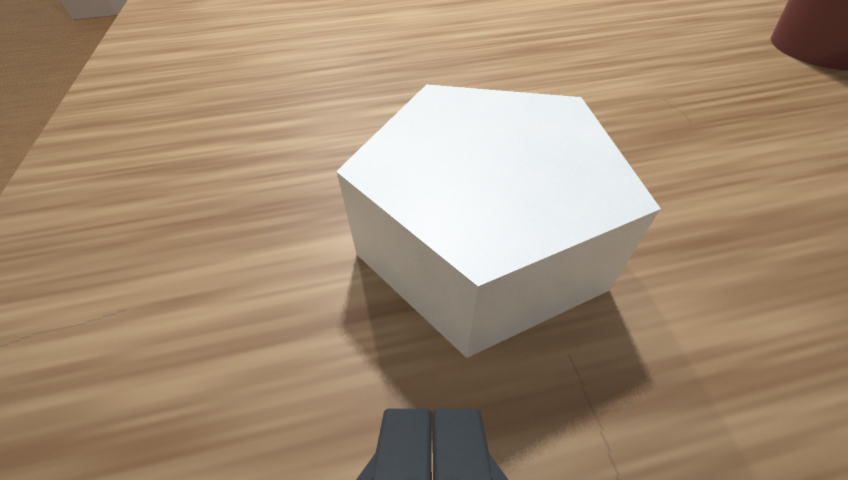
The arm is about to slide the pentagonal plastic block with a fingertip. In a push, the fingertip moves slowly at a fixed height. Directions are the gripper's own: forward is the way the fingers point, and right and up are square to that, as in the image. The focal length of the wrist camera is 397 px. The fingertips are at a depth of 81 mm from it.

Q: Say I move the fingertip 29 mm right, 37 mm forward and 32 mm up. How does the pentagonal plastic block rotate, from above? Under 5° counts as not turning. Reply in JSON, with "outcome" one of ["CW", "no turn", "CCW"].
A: {"outcome": "CCW"}
